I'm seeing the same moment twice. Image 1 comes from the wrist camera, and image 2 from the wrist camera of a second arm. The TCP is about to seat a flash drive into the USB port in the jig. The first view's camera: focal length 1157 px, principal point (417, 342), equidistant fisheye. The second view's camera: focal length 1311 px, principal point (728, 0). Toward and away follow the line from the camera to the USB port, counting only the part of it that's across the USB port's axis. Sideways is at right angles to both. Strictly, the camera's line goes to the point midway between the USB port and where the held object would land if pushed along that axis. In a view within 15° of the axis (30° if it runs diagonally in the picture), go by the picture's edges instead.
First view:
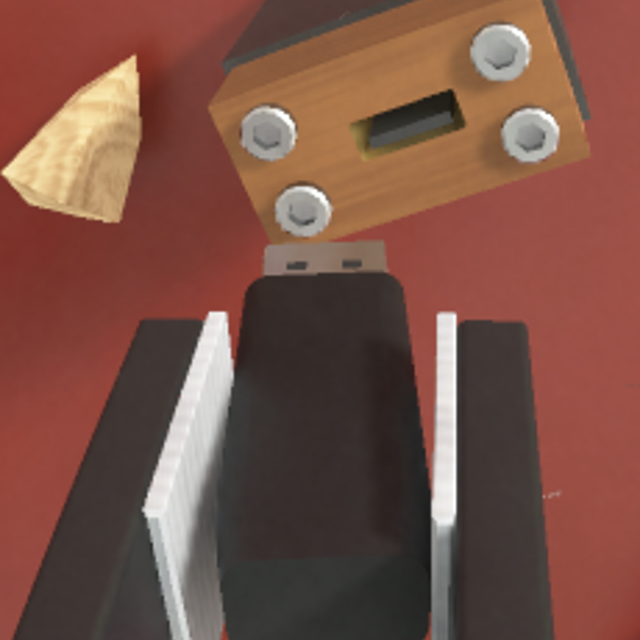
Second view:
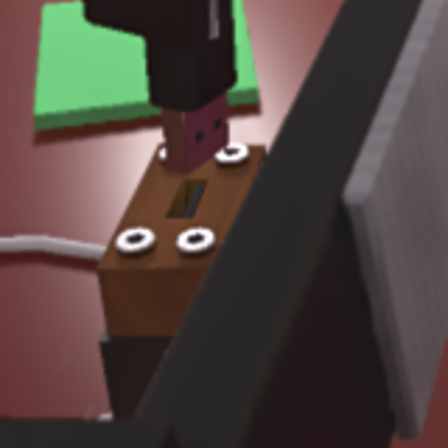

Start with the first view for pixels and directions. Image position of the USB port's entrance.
(407, 125)
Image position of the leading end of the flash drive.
(325, 262)
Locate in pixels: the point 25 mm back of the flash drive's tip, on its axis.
(325, 388)
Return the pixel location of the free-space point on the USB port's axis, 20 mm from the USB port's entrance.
(395, 197)
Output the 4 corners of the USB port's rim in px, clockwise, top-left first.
(347, 124), (452, 88), (467, 127), (363, 162)
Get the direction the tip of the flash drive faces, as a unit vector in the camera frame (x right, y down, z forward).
[-0.07, -0.47, 0.88]
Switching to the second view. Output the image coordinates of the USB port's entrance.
(187, 198)
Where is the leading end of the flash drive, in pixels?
(198, 158)
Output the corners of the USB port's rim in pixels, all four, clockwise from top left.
(182, 178), (209, 178), (192, 218), (164, 218)
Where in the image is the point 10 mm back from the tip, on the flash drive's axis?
(195, 104)
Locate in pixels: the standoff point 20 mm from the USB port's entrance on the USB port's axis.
(175, 104)
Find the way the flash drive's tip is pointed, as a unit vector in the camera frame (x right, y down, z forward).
[-0.08, 0.94, 0.34]
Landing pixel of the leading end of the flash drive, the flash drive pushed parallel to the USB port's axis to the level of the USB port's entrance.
(207, 232)
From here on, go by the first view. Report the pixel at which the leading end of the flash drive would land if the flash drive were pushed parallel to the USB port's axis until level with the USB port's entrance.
(341, 200)
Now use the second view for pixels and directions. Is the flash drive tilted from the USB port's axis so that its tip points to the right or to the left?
left
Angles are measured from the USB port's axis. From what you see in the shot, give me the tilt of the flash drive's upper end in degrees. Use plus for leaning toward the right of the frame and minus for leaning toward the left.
3°
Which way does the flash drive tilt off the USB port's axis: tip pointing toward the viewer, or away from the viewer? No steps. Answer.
toward
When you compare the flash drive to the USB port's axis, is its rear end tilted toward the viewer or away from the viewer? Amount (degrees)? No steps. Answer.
6 deg away
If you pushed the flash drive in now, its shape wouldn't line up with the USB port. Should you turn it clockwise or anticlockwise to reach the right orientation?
Turn it anticlockwise.
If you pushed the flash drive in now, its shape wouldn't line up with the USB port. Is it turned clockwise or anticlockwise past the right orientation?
It's turned clockwise past it.
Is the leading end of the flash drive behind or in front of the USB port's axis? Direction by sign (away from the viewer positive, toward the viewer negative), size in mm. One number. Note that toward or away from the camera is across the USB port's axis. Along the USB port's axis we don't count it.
-11.5
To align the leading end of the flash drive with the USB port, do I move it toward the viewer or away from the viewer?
away
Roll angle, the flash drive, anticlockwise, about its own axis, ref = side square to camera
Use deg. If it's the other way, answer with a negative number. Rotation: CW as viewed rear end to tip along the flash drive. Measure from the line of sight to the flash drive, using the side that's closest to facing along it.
-36
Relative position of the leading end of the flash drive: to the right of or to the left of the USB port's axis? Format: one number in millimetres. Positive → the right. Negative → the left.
+2.6
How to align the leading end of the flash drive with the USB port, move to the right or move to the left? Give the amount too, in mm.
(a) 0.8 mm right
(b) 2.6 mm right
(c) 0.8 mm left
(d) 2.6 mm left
d
